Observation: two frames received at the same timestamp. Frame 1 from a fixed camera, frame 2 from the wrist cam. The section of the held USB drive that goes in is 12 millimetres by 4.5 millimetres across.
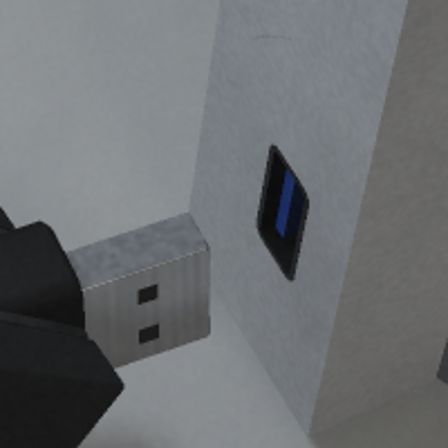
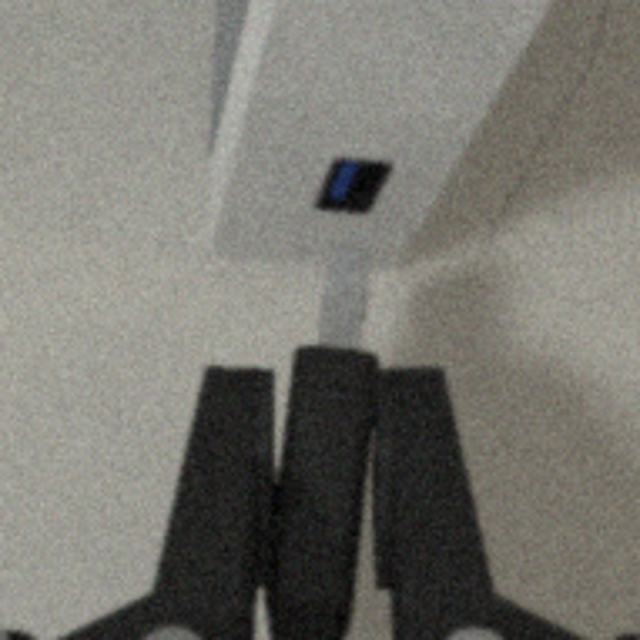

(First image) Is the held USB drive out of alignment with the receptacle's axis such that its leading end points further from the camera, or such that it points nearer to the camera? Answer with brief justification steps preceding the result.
If it were straight, the held USB drive would be seen about 72° from end-on
It's seen about 76° from end-on
Its rear end leans 76 - 72 = 4° further from the camera, so its leading end points nearer to the camera
So: nearer

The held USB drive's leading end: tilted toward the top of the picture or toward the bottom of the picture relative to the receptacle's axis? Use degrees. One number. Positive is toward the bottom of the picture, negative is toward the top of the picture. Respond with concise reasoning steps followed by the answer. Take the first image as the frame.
Leading end at (200, 274)
10 mm back along its center line: (90, 311)
If it were straight, that would be at (95, 318)
The difference has a component of 8.7 px toward the top of the picture
At about 11.92 px/mm, that's 8.7 / 11.92 = 0.7 mm
Its rear end leans asin(0.7 / 10) = 4° that way, so its leading end points toward the bottom of the picture
So: 4

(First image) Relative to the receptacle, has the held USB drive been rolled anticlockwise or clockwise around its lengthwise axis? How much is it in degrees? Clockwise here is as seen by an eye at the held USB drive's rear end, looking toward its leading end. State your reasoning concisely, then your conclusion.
Across its leading end, its midline runs from (189, 255) to (210, 293)
Matched to the receptacle, that would run from (189, 253) to (210, 295)
So it's rolled about 9° anticlockwise
So: 9° anticlockwise

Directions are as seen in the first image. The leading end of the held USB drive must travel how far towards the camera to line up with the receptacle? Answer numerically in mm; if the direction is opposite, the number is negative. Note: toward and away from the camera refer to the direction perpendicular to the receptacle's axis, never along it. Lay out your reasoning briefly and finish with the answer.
The first image: leading end at (200, 274), receptacle at (282, 213)
The second image: leading end at (349, 266), receptacle at (352, 187)
Let g be the gap along the axis, d the offset away from the first image's camera, and s the offset downward in the first image
s ≈ 2.0 mm
In the first image it looks 8.3 mm out along the axis: 0.94 g + 0.34 d = 8.3
In the second image it looks -0.3 mm across the axis (right is positive): -0.61 d + 0.8 s = -0.3
Solving: g = 7.7 mm, d = 3.1 mm
So: 3.1

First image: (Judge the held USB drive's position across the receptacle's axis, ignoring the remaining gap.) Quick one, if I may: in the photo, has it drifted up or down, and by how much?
Down, 2.0 mm

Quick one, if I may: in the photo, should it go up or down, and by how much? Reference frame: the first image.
Up, 2.0 mm
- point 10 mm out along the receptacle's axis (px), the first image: (178, 257)
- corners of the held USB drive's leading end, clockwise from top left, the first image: (189, 209), (210, 247), (211, 337), (190, 300)
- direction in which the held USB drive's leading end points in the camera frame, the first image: [0.93, -0.31, 0.19]
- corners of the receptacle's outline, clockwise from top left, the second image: (338, 160), (388, 164), (364, 211), (318, 208)
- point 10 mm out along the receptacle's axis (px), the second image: (351, 273)
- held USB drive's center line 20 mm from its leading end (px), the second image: (328, 445)
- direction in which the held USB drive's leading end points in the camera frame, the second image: [0.10, -0.93, 0.35]
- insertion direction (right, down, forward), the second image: [0.00, -0.93, 0.36]
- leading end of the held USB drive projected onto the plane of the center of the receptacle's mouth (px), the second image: (349, 200)
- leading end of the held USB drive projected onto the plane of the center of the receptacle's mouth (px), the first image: (280, 240)

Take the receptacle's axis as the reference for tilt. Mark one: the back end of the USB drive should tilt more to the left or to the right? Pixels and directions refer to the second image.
right
